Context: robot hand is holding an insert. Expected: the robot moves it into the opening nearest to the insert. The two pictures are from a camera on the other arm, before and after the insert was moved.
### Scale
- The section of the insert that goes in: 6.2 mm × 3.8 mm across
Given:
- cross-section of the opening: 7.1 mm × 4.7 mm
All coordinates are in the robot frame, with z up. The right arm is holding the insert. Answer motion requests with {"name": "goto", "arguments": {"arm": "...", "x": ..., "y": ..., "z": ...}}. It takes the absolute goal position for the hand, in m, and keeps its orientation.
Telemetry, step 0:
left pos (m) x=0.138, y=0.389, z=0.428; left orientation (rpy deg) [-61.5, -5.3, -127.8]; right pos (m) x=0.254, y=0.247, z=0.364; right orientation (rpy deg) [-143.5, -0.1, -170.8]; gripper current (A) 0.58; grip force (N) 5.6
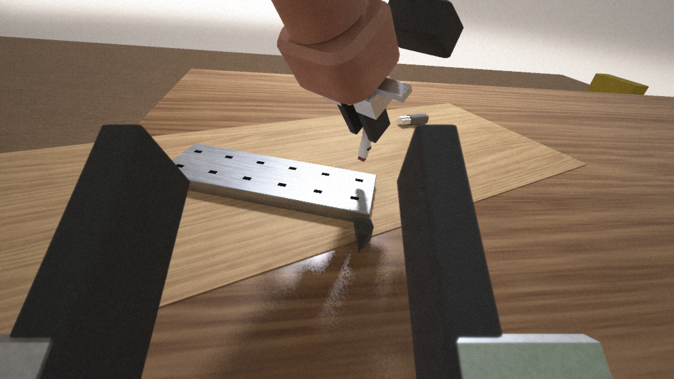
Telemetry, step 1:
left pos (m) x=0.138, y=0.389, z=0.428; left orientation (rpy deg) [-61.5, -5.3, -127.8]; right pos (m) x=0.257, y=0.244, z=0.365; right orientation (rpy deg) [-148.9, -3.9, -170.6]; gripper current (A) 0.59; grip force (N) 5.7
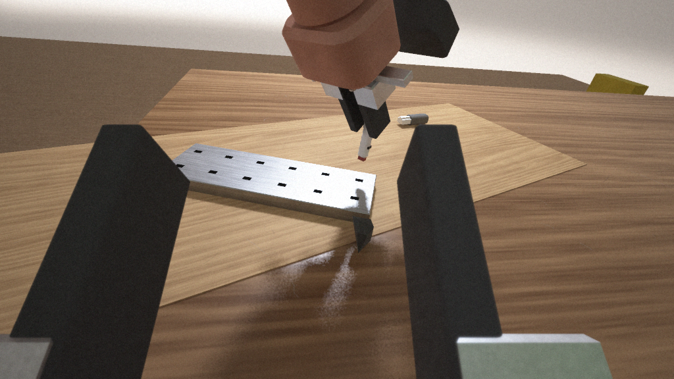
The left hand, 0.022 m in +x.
{"name": "goto", "arguments": {"arm": "left", "x": 0.160, "y": 0.389, "z": 0.428}}
